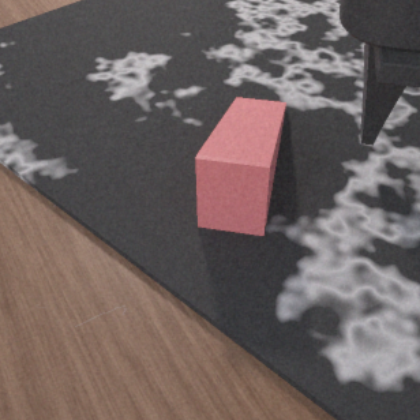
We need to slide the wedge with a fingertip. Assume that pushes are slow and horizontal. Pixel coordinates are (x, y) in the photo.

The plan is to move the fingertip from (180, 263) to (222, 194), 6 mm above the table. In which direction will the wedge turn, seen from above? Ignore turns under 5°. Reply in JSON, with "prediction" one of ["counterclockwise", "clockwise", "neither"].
{"prediction": "neither"}
